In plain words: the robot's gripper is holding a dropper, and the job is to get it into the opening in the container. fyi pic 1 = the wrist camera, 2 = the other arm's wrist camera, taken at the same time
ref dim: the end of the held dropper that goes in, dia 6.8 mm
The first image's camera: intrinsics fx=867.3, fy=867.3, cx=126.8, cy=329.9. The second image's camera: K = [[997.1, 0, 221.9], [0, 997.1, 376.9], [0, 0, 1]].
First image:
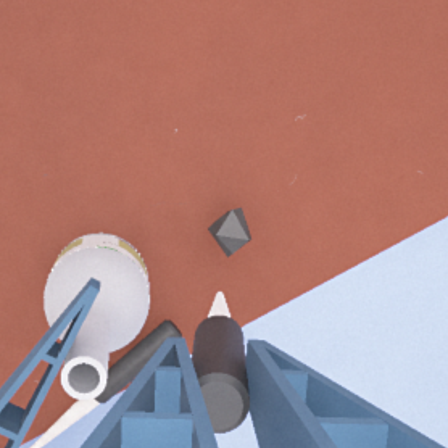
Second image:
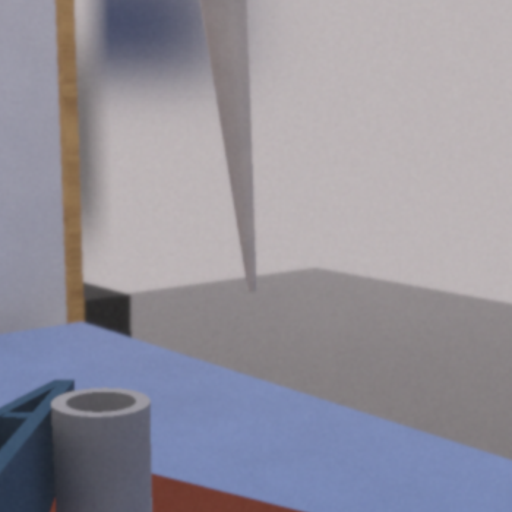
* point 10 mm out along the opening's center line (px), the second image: [98, 318]
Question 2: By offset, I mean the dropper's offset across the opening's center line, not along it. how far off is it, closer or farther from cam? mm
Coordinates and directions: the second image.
farther, 35.4 mm
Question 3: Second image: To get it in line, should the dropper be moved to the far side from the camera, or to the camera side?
To the camera side, 35.4 mm.
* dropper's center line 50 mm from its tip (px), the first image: [218, 347]
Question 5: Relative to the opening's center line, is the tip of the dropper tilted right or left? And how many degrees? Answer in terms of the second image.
right, 6°
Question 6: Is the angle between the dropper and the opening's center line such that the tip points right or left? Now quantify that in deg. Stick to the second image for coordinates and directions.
right, 6°
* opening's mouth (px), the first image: [83, 378]
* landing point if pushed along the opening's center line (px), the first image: [217, 287]
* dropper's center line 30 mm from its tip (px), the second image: [232, 85]
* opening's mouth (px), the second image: [101, 401]
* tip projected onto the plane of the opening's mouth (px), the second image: [251, 333]
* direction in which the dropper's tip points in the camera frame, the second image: [0.11, 0.96, 0.27]
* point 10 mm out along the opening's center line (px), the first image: [81, 392]
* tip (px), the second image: [252, 291]
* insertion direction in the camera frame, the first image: [0.01, -0.28, 0.96]
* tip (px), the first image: [219, 294]
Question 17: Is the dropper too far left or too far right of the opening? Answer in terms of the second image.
right
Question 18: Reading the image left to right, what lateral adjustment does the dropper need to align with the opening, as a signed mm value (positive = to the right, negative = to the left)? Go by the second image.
-20.0 mm
